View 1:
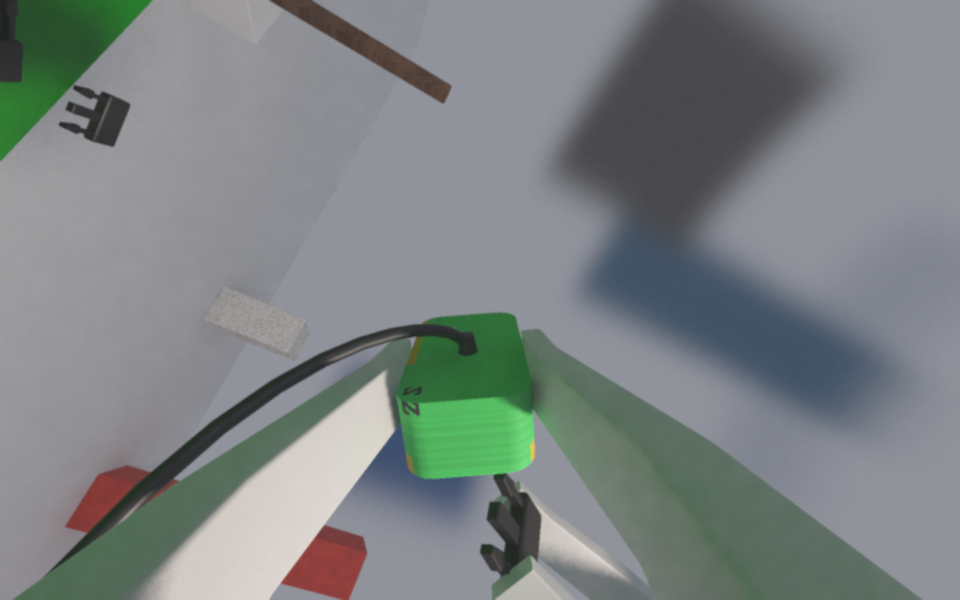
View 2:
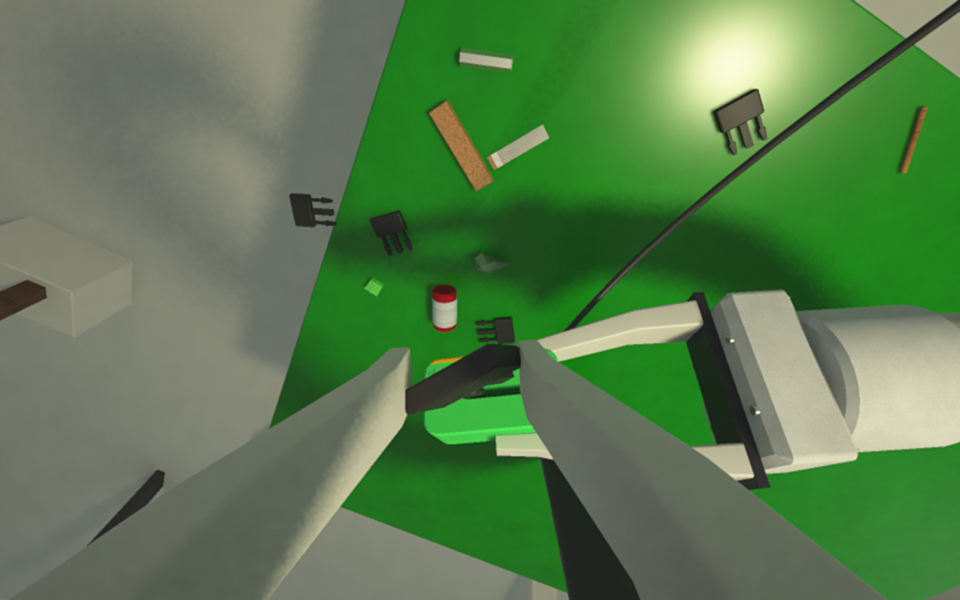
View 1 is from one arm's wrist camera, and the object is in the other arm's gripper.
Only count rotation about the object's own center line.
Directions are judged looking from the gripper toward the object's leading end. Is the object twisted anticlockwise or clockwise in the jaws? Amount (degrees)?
22 degrees anticlockwise

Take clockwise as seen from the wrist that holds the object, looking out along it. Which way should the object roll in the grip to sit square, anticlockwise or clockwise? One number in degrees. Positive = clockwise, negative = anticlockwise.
22

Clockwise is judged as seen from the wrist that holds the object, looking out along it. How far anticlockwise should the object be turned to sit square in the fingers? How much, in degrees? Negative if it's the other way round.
-22
